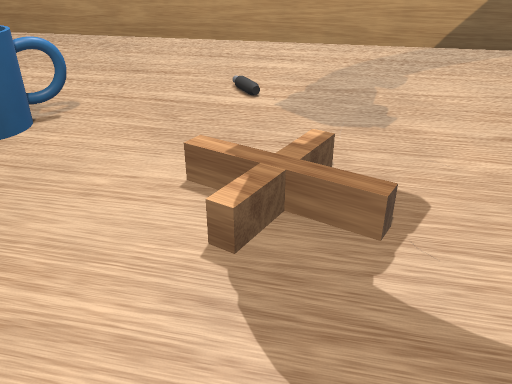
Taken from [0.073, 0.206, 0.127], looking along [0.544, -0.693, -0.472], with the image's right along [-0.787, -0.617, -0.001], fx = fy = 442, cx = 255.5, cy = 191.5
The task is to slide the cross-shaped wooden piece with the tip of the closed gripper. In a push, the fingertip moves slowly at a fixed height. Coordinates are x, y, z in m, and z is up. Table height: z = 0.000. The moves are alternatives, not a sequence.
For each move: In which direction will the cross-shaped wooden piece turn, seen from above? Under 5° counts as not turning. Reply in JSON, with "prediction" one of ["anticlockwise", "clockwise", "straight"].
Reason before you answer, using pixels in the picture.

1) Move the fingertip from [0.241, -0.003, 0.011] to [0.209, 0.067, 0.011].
Center of mass: [279, 181]
Path: [251, 155] to [213, 213]
Looking along the push, its line passes 0.026 m right of the center of mass.
Pushing on the right turns it counterclockwise.
Answer: {"prediction": "anticlockwise"}

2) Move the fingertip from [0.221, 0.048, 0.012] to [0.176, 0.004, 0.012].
Center of mass: [279, 181]
Path: [221, 191] to [333, 185]
Looking along the push, its line passes 0.006 m right of the center of mass.
Pushing on the right turns it counterclockwise.
Answer: {"prediction": "anticlockwise"}

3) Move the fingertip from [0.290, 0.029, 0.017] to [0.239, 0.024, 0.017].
Center of mass: [279, 181]
Path: [163, 143] to [225, 160]
The line of the push goes through the center of mass.
That leaves almost no lever to turn it.
Answer: {"prediction": "straight"}

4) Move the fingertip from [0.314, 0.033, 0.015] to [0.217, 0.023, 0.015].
Center of mass: [279, 181]
Path: [135, 139] to [254, 173]
Looking along the push, its line passes 0.002 m right of the center of mass.
That leaves almost no lever to turn it.
Answer: {"prediction": "straight"}

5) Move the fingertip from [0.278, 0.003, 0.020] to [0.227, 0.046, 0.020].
Center of mass: [279, 181]
Path: [203, 132] to [215, 174]
Looking along the push, its line passes 0.036 m right of the center of mass.
Pushing on the right turns it counterclockwise.
Answer: {"prediction": "anticlockwise"}

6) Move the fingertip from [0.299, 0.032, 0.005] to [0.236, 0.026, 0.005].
Center of mass: [279, 181]
Path: [152, 159] to [227, 181]
Looking along the push, its line passes 0.003 m right of the center of mass.
That leaves almost no lever to turn it.
Answer: {"prediction": "straight"}
